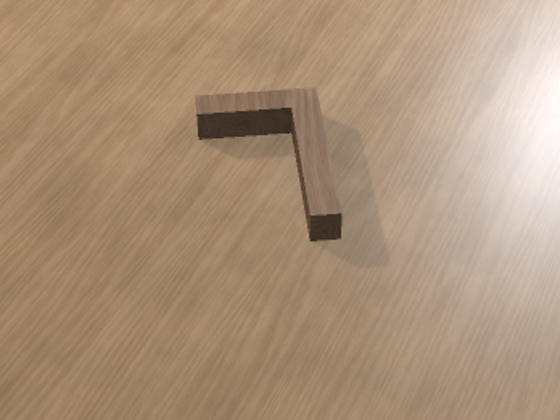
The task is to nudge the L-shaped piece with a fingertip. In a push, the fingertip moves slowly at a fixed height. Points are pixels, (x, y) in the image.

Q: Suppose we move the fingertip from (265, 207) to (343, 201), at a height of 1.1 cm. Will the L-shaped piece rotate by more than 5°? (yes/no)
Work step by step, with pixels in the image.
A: In the image, it goes mostly right.
The center of mass is at (288, 144).
The push's line passes below the center of mass.
Pushing right, below the center of mass, turns it counterclockwise.
Answer: yes
